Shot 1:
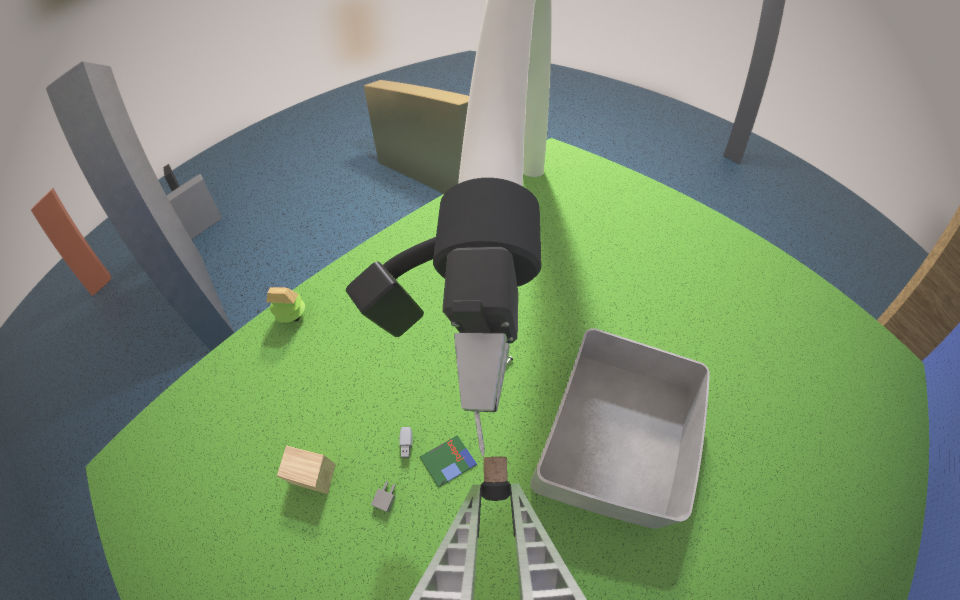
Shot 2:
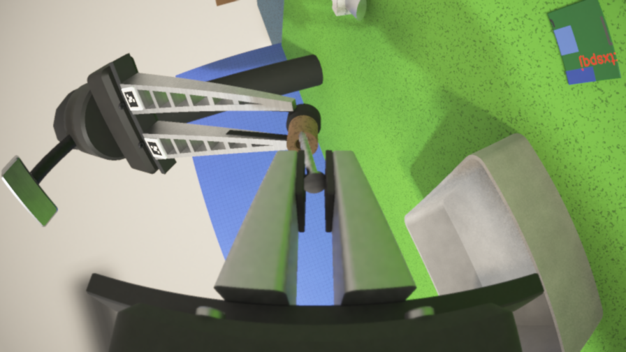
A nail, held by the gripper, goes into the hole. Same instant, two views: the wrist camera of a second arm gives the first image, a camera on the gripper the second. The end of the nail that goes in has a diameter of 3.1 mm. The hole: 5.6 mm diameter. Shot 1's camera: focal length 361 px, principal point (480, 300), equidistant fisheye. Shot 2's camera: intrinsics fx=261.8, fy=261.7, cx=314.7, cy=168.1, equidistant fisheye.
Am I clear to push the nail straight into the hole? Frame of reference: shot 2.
Not yet. Swing the nail's rear end 8° left and 10° to the far side, pivoting on its tip. Shift the nail 0.7 cm to the far side. Then push it straight in.
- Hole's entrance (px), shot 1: (495, 457)
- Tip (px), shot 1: (483, 457)
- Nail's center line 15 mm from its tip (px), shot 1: (479, 431)
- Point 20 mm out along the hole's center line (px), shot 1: (494, 422)
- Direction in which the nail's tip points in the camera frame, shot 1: [0.14, 0.85, -0.50]
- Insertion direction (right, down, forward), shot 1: [0.01, 0.94, -0.35]
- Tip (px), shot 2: (301, 131)
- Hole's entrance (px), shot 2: (302, 145)
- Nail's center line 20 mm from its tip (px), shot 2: (307, 155)
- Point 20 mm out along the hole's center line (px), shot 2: (300, 178)
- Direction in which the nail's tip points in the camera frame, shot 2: [-0.15, -0.51, 0.85]
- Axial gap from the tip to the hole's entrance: 0.0 cm
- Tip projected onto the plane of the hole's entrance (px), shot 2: (301, 131)
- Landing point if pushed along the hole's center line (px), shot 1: (483, 457)
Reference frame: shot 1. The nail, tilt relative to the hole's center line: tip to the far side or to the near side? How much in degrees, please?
10° to the near side
